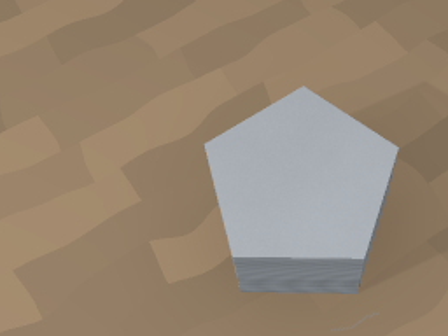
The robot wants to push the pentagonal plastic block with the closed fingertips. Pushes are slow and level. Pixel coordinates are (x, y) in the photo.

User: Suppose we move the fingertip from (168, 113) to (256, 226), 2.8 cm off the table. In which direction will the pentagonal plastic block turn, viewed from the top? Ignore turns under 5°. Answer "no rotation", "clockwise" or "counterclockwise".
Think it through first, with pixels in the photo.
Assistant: In the photo, it goes mostly down.
The center of mass is at (301, 197). Projected to the push's height, it's at (300, 183).
The push's line passes left of the center of mass.
Pushing down, left of the center of mass, turns it counterclockwise.
Answer: counterclockwise
